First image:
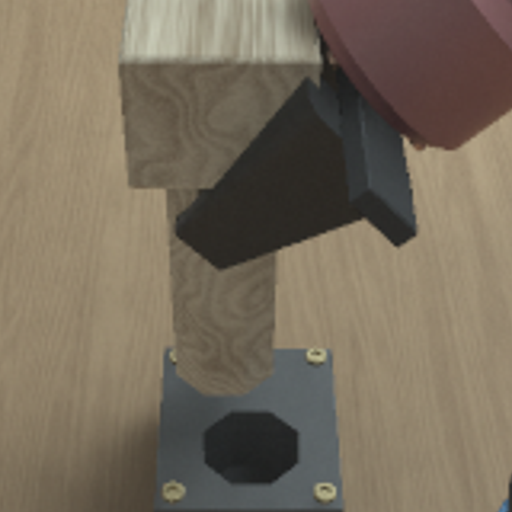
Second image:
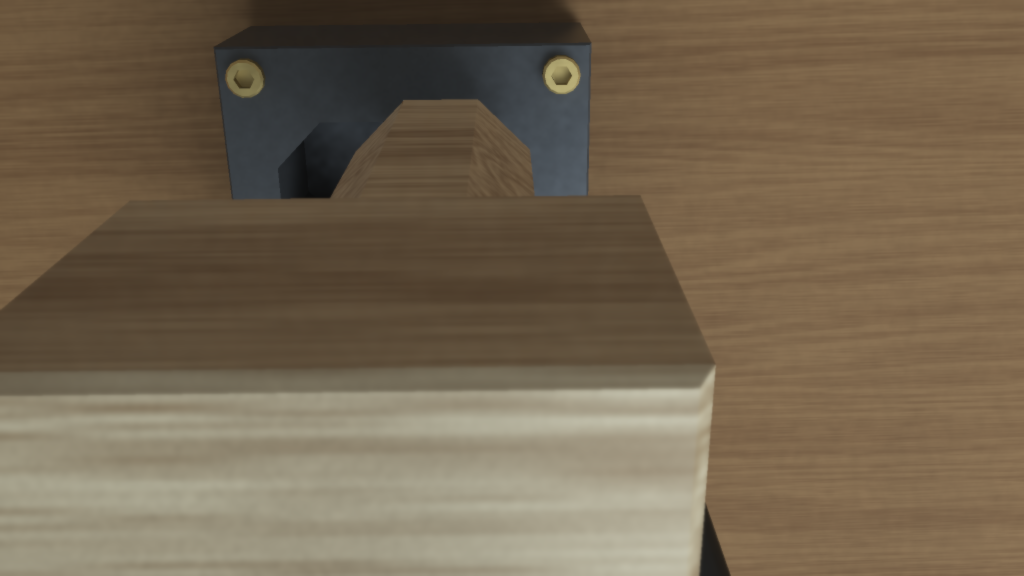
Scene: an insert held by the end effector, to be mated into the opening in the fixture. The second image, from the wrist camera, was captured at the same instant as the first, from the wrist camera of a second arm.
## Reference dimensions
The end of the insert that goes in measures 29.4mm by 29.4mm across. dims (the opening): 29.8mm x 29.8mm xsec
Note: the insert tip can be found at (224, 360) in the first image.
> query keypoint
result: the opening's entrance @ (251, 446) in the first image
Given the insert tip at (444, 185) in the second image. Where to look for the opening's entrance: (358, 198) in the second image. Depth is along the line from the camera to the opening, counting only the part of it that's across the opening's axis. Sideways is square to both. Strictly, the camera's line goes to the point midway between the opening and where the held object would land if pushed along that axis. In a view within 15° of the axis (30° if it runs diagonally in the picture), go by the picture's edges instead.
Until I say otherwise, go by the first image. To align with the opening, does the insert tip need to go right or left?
Right
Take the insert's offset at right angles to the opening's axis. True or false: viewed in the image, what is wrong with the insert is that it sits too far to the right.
False
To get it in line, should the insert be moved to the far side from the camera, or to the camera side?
To the camera side, 17.9 mm.
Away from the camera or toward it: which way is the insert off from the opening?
away
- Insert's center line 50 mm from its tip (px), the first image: (223, 229)
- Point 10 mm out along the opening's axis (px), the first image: (251, 425)
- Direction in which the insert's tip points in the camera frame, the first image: [0.00, 0.67, 0.74]
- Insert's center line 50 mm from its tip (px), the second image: (422, 298)
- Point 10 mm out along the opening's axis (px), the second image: (350, 214)
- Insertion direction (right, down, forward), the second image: [0.00, -0.38, 0.93]
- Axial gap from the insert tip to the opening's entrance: 19.8 mm
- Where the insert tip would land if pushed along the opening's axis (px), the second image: (449, 156)
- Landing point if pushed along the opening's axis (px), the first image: (225, 404)
